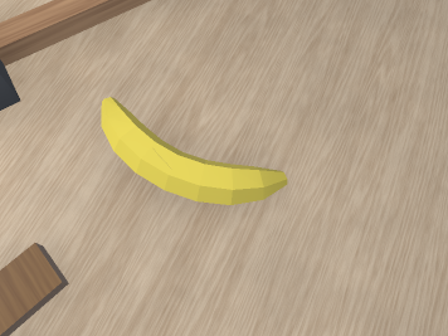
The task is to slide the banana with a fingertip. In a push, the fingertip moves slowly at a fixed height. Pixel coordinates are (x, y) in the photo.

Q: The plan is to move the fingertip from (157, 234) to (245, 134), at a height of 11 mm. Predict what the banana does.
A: It slides, and turns counterclockwise by about 45° (seen from above).
